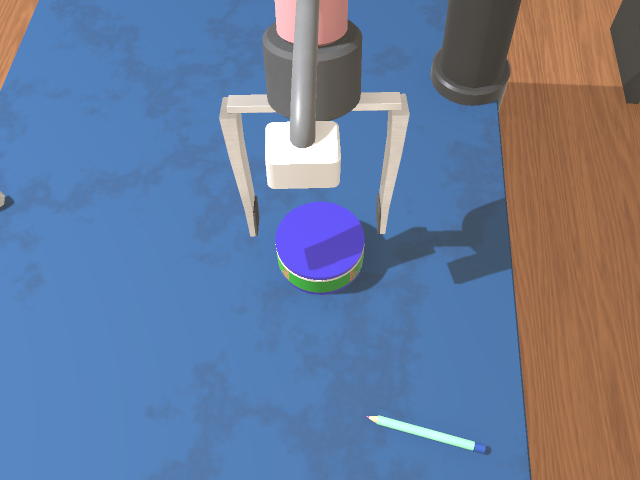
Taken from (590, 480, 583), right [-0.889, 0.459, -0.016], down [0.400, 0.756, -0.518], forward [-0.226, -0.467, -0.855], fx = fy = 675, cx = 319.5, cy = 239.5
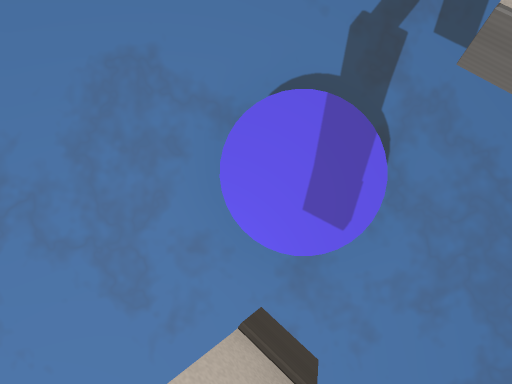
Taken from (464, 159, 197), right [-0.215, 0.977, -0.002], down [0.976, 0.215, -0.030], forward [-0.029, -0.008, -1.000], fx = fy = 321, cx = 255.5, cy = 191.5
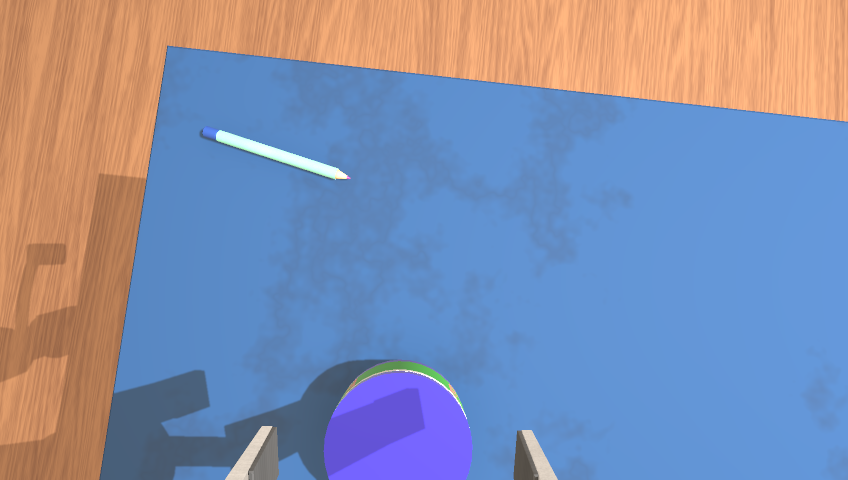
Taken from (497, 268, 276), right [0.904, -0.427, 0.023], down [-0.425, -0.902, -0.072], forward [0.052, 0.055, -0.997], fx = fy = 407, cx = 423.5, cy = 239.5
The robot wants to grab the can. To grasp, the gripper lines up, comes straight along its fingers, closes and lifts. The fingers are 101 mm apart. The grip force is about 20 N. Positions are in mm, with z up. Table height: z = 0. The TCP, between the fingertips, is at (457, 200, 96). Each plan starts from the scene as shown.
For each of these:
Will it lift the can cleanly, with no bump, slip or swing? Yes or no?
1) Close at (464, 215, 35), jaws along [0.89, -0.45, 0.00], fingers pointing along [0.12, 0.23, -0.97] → No
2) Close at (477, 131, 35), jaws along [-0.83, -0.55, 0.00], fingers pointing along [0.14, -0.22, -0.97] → No
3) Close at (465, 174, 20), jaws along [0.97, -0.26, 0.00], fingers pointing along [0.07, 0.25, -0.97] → No
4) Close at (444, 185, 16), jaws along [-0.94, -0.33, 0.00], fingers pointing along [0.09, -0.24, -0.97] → Yes
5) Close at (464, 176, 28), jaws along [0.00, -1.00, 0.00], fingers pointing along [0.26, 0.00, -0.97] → Yes
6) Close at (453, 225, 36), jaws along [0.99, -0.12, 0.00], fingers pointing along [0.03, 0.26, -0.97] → No
